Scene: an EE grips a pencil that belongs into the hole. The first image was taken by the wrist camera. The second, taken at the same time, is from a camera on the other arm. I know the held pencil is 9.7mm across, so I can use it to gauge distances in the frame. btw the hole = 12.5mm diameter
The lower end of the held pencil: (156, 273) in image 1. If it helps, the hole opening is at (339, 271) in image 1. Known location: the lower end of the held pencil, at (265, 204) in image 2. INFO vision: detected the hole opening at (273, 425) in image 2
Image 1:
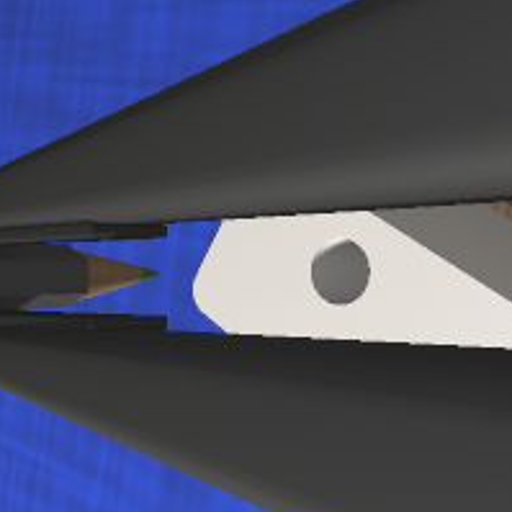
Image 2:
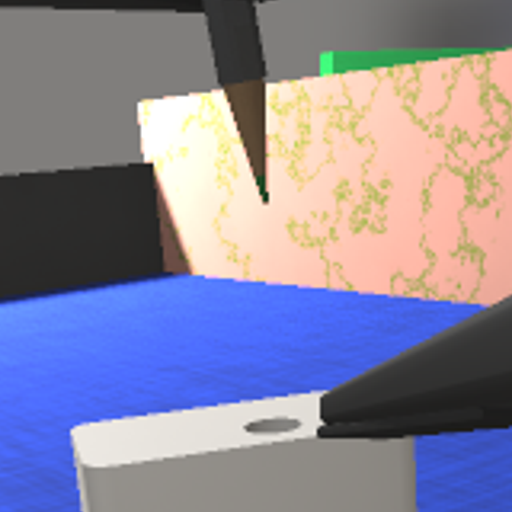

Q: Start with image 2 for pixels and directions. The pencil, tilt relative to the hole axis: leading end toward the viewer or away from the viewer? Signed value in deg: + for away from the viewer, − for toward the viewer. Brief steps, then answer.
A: If it were straight, the pencil would be seen about 87° from end-on
It's seen about 81° from end-on
Its tail end leans 87 - 81 = 6° toward the viewer, so its leading end points away from the viewer
Final answer: 6
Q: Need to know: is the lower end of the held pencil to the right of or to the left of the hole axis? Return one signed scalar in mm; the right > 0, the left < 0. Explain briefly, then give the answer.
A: Leading end at (265, 204), hole at (273, 425)
Gap along the axis ≈ 45.2 mm
Pushed straight in, it lands at (282, 422)
Its miss has a component of 9.7 px to the right
Scale that way ≈ 4.68 px/mm
Offset = 9.7 / 4.68 = 2.1 mm
Final answer: 2.1
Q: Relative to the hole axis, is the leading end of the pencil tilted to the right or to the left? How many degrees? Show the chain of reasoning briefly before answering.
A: Leading end at (265, 204)
30 mm back along its center line: (236, 43)
If it were straight, that would be at (253, 41)
The difference has a component of 17.0 px to the left
At about 5.27 px/mm, that's 17.0 / 5.27 = 3.2 mm
Its tail end leans asin(3.2 / 30) = 6° that way, so its leading end points to the right
Final answer: 6° right
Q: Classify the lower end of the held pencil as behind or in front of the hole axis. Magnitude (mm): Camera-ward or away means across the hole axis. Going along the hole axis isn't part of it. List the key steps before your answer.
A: Image 2: leading end at (265, 204), hole at (273, 425)
Image 1: leading end at (156, 273), hole at (339, 271)
Let g be the gap along the axis, d the offset away from image 2's camera, and s the offset to the right in image 2
s ≈ 2.1 mm
In image 2 it looks 44.3 mm out along the axis: 0.97 g + 0.26 d = 44.3
In image 1 it looks 0.1 mm across the axis (down is positive): 0.69 d - 0.72 s = 0.1
Solving: g = 45.0 mm, d = 2.3 mm
Final answer: 2.3 mm behind
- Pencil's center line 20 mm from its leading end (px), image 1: (80, 275)
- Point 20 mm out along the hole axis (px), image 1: (270, 272)
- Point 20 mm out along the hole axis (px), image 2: (265, 332)
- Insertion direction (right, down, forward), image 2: [0.07, 0.94, 0.33]
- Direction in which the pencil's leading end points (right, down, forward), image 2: [0.18, 0.89, 0.42]
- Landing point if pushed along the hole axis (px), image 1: (325, 272)
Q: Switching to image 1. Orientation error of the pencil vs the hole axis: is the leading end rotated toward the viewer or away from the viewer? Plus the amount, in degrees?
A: 8° away
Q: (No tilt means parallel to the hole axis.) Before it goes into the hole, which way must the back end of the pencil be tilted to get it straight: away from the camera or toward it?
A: The back end must be tilted 8° away from the camera.
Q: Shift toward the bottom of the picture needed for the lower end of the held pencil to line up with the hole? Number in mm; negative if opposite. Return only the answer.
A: -0.1
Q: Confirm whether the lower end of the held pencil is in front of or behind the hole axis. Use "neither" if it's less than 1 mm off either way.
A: Behind
